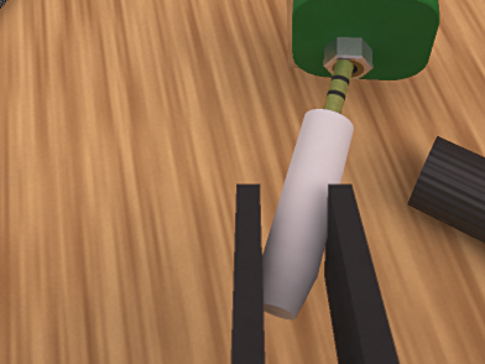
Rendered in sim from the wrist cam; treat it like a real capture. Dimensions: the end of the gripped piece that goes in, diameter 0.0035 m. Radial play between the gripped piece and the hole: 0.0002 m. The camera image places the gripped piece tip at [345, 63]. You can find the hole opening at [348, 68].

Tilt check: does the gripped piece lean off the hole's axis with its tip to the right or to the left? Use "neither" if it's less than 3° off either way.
Right
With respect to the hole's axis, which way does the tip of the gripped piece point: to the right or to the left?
Right
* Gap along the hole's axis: 0.000 m
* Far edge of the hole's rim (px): [348, 74]
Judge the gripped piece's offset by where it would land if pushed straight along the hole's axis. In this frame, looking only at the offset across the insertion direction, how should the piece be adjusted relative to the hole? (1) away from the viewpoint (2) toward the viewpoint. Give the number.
1
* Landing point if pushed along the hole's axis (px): [345, 61]
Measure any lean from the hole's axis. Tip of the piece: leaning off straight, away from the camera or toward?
Away
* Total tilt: 12°
